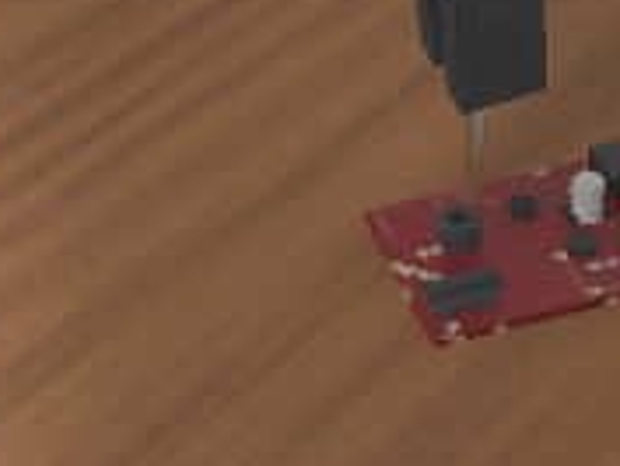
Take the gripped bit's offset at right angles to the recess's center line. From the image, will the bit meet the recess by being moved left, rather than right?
Yes

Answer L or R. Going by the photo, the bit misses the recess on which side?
R

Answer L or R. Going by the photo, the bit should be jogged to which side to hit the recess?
L

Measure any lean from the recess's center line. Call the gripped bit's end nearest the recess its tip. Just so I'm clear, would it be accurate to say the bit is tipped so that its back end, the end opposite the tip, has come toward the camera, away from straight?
No

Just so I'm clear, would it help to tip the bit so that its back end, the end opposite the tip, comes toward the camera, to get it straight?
Yes
